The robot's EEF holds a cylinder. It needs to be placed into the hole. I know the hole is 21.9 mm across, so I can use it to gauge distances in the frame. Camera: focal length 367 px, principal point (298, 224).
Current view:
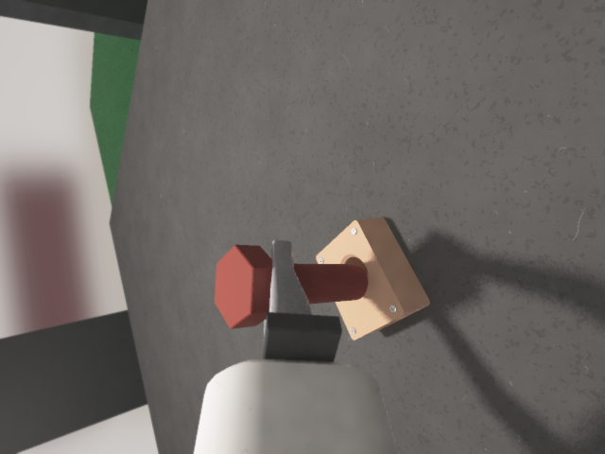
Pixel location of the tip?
(353, 282)

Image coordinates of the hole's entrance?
(353, 274)

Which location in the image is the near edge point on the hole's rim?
(365, 271)

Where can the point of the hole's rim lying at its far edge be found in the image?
(342, 277)

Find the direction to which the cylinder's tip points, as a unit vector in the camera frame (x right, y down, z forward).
[0.77, 0.08, 0.64]

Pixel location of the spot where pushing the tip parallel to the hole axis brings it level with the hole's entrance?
(362, 279)

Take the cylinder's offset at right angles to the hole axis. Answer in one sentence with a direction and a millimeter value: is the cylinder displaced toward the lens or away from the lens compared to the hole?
It is displaced 6.2 mm toward the lens.

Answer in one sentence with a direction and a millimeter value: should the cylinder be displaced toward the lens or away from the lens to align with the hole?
It should be displaced 6.2 mm away from the lens.

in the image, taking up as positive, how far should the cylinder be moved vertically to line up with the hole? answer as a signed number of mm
+4.5 mm

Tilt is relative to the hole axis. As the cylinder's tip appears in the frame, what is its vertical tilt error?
Tip tilted down

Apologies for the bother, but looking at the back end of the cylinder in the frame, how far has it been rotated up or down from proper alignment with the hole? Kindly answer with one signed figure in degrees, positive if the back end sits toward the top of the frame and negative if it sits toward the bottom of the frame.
+9°

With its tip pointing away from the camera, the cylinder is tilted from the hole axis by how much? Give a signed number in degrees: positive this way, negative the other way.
+7

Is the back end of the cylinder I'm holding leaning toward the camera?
Yes.

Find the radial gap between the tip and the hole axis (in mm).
7.7
